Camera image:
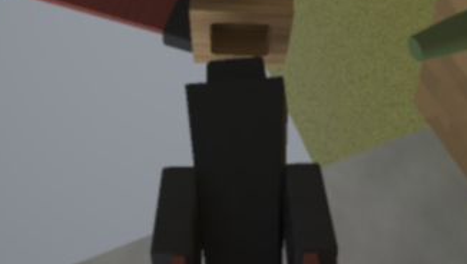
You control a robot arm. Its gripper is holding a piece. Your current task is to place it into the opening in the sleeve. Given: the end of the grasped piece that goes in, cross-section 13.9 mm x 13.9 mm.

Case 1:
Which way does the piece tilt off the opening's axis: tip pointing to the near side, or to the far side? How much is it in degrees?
Near side, 1.1 deg
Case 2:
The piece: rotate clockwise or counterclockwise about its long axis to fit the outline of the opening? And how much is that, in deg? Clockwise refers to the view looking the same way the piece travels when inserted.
Clockwise, 8.4 deg
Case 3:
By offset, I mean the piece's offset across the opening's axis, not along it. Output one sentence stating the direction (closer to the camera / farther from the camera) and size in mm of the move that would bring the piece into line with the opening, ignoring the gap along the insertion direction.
Move it 4.4 mm closer to the camera.
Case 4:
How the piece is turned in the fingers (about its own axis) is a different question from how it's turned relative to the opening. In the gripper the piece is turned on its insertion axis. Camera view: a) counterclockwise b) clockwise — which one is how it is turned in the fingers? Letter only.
a
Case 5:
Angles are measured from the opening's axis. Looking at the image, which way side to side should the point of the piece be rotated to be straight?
Right
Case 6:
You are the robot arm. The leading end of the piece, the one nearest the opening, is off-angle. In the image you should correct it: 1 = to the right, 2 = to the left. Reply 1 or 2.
1
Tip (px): (237, 71)
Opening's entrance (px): (240, 40)
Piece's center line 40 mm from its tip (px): (244, 246)
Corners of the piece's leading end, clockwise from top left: (207, 60), (261, 55), (266, 80), (215, 84)
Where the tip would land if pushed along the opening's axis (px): (238, 49)
